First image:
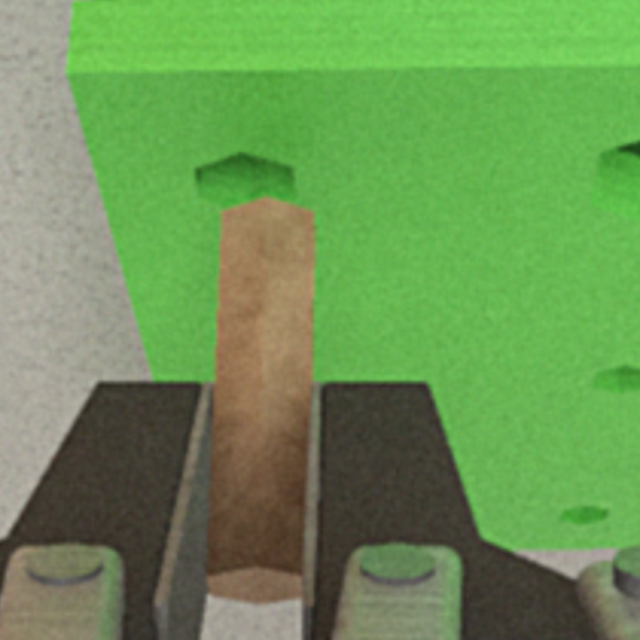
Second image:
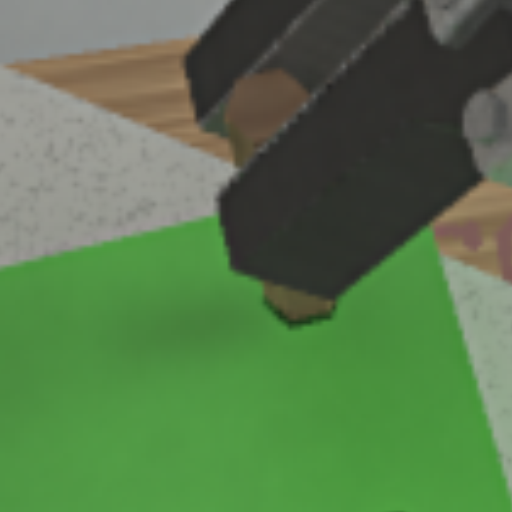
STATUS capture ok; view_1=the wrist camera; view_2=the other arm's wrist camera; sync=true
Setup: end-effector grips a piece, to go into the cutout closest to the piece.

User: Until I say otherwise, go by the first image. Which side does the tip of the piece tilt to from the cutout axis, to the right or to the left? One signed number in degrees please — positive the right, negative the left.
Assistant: 0
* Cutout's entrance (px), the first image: x=246, y=183
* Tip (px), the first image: x=268, y=225
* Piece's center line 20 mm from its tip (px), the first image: x=263, y=432
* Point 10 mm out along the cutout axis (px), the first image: x=242, y=280
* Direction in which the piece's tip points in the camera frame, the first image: [0.00, -0.89, 0.46]
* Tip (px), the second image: x=303, y=286
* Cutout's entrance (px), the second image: x=302, y=292
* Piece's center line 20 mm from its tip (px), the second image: x=282, y=182
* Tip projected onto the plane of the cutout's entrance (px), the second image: x=307, y=307
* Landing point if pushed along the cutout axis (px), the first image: x=269, y=182
